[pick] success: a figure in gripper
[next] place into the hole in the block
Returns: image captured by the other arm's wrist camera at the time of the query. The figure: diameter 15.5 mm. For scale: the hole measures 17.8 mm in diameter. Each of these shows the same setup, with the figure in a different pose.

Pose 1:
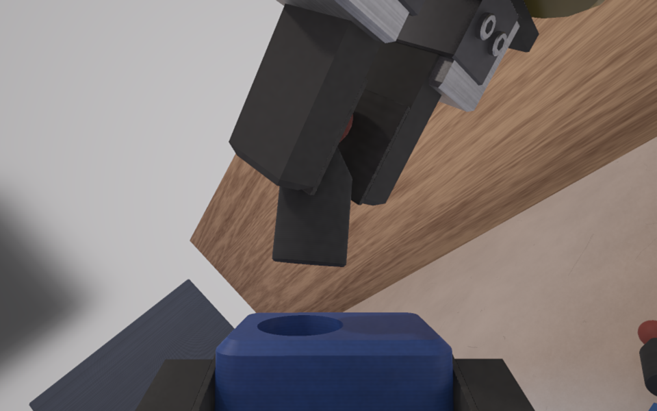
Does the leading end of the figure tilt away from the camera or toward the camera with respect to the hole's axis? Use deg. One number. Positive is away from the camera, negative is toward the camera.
-6.1
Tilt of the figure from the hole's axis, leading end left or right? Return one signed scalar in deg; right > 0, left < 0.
-5.1
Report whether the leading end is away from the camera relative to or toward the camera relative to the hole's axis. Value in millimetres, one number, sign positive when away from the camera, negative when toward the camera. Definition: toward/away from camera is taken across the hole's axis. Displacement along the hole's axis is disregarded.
-1
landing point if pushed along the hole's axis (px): [308, 325]
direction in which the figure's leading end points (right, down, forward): [-0.08, 0.98, -0.18]

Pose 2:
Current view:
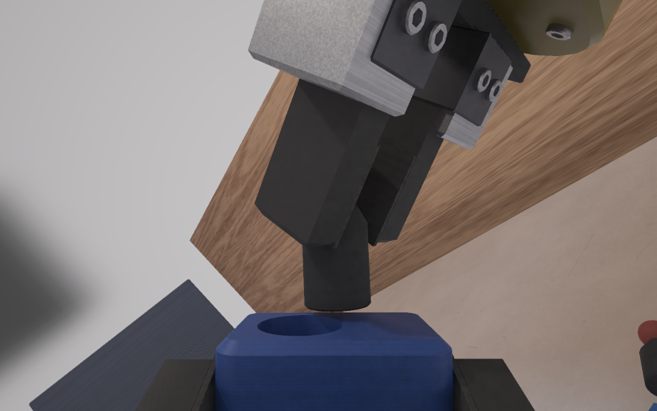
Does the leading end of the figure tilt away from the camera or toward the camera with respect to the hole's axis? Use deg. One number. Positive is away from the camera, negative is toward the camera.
-0.1
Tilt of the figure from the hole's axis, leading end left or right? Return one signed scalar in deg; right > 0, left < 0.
2.2
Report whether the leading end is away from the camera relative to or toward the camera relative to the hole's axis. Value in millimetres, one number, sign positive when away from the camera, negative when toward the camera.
10
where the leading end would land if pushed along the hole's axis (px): [337, 314]
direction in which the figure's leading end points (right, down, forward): [0.04, 1.00, -0.07]
